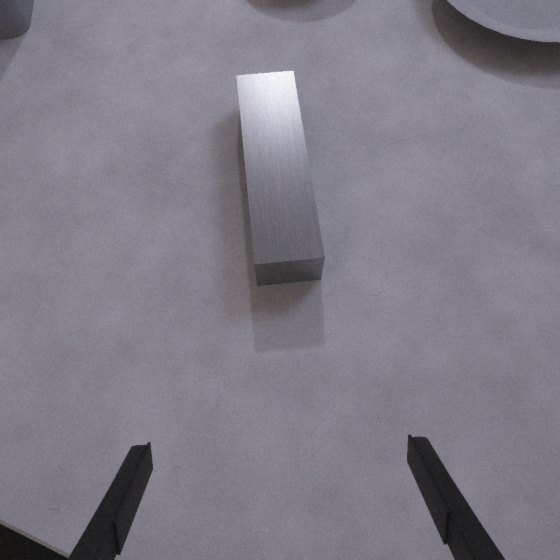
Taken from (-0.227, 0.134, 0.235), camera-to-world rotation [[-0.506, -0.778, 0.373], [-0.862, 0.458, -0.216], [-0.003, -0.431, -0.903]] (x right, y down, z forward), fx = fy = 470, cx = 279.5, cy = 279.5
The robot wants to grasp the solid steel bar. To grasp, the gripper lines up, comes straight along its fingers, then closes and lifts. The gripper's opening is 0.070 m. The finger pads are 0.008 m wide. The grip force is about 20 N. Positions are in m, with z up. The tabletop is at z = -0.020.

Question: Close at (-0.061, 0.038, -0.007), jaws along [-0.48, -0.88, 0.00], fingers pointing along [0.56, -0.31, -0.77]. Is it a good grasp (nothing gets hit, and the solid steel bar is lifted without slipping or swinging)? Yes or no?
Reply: Yes
